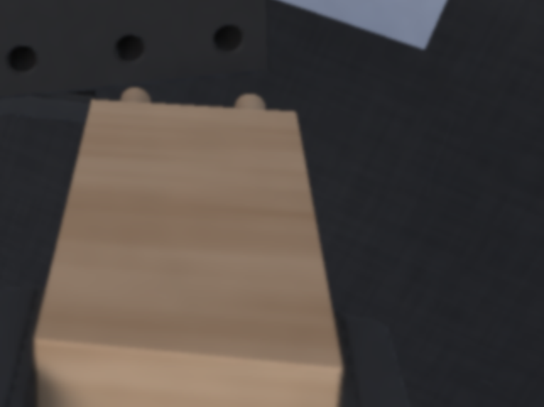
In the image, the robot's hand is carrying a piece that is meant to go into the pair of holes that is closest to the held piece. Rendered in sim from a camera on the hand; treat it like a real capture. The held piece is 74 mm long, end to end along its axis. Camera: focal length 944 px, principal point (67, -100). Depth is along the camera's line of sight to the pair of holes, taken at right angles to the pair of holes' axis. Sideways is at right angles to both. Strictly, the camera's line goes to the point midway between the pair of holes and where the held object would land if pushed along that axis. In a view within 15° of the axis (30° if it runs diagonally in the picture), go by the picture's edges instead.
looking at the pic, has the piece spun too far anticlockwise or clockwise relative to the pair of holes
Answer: clockwise
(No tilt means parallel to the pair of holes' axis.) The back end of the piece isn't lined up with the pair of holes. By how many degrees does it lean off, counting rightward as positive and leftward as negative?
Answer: -11°
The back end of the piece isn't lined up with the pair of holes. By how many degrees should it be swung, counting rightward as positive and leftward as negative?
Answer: +11°
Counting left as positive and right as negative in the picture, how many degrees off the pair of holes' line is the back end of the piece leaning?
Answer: 11°
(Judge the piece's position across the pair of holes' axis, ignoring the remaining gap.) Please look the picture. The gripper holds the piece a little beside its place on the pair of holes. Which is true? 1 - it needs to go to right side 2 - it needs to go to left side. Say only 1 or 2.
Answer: 1
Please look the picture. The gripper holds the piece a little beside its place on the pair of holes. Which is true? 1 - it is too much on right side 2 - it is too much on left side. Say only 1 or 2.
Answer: 2
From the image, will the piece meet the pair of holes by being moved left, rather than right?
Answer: No
